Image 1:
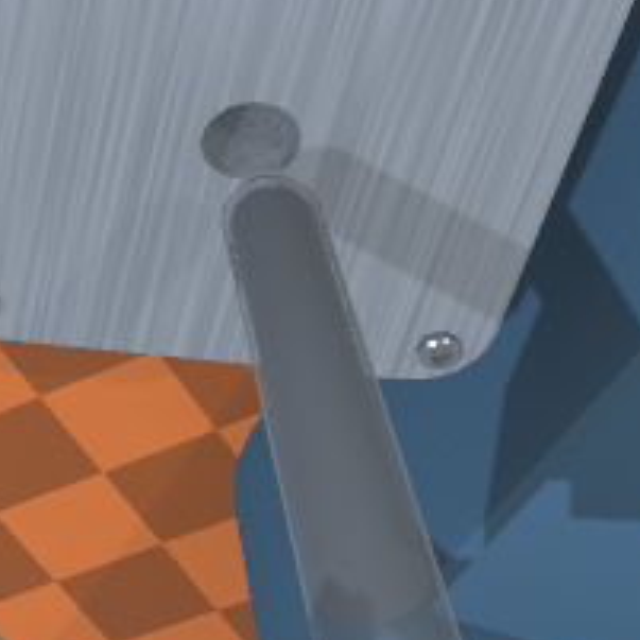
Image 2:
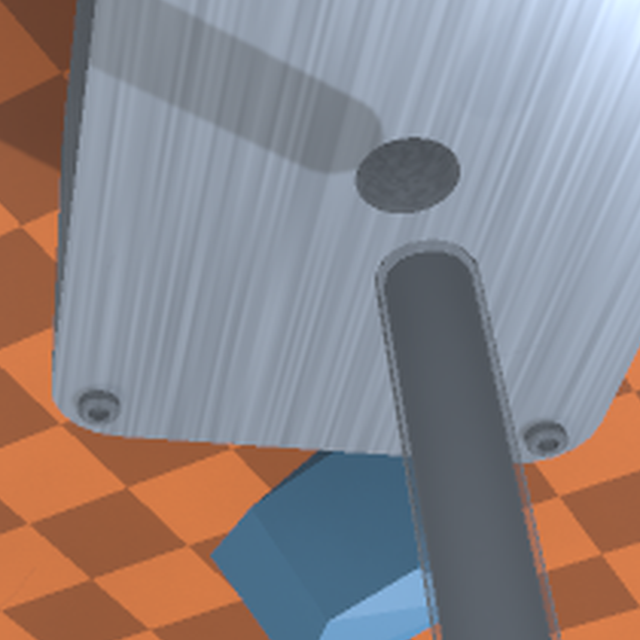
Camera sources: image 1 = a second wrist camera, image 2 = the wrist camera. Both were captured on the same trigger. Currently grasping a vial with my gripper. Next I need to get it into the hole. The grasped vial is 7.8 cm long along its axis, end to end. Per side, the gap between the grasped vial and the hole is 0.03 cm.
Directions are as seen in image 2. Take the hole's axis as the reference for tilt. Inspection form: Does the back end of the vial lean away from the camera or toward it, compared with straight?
The back end leans 7° away from the camera.
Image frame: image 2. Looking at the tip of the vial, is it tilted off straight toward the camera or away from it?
Toward
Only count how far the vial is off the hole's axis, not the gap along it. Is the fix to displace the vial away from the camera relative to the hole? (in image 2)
No
